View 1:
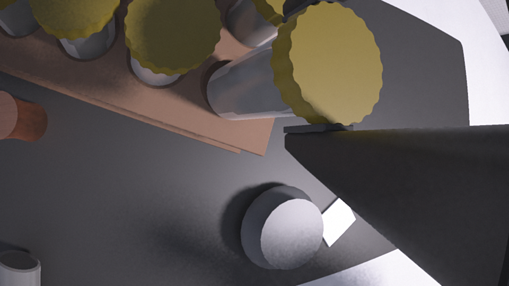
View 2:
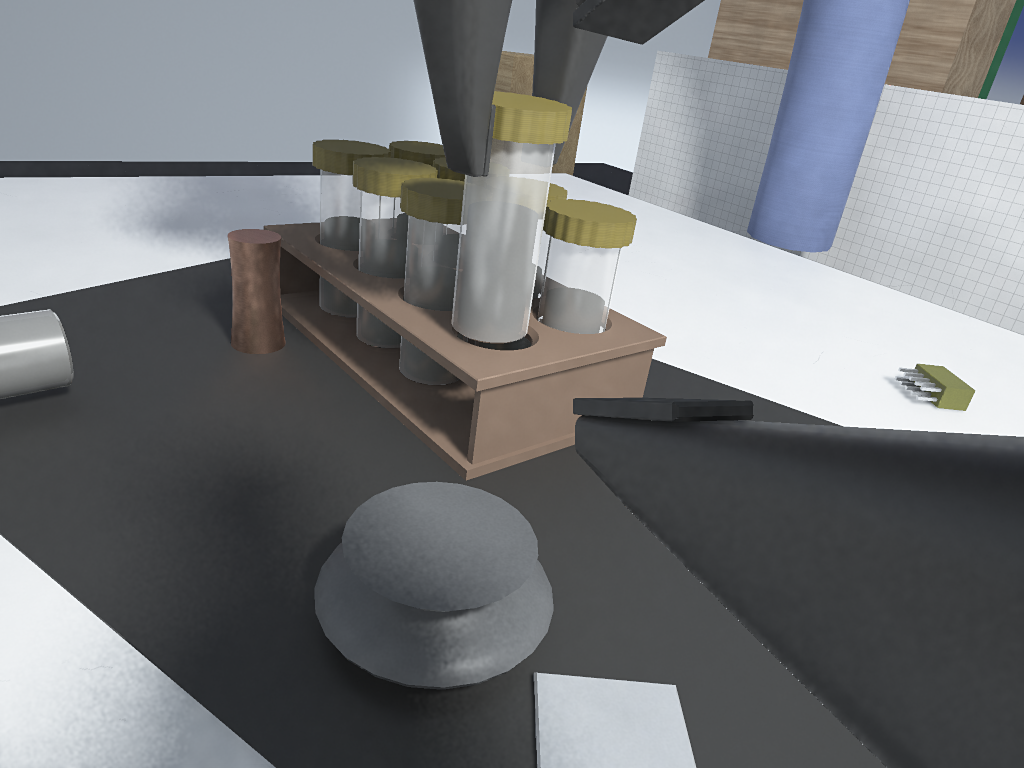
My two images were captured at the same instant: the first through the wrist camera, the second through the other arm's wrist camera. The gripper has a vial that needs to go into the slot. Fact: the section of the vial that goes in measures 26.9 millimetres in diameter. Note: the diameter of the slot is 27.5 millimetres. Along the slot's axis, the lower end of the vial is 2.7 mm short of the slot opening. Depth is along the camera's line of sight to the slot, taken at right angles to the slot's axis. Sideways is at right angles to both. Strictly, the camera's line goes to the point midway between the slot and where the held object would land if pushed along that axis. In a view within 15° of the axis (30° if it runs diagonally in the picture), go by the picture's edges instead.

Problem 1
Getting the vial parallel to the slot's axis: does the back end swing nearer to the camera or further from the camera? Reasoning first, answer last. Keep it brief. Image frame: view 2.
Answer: If it were straight, the vial would be seen about 68° from end-on
It's seen about 65° from end-on
Its back end leans 68 - 65 = 3° nearer to the camera, so its tip points further from the camera
So: Further
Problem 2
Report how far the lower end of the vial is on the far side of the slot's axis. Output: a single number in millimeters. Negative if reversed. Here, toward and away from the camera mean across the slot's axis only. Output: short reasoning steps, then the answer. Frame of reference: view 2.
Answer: View 2: tip at (489, 328), slot at (495, 331)
View 1: tip at (232, 92), slot at (230, 84)
Let g be the gap along the axis, d the offset away from view 2's camera, and s the offset to the right in view 2
s ≈ -2.3 mm
In view 2 it looks 1.1 mm out along the axis: 0.92 g + 0.38 d = 1.1
In view 1 it looks 3.8 mm across the axis (down is positive): -1.0 d - 0.05 s = 3.8
Solving: g = 2.7 mm, d = -3.7 mm
So: -3.7
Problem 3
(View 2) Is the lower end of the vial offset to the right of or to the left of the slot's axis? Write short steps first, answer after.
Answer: Tip at (489, 328), slot at (495, 331)
Gap along the axis ≈ 2.7 mm
Pushed straight in, it lands at (488, 335)
Its miss has a component of 6.6 px to the left
Scale that way ≈ 2.81 px/mm
Offset = 6.6 / 2.81 = 2.3 mm
So: Left
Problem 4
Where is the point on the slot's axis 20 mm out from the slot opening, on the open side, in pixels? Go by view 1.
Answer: (247, 76)
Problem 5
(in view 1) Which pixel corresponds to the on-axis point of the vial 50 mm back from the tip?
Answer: (289, 75)
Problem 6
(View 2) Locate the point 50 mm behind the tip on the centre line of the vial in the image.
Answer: (506, 185)
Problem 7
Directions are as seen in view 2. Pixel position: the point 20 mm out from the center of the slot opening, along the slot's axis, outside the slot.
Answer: (502, 278)
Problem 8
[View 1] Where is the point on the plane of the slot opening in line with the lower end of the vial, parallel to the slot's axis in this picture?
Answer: (230, 93)
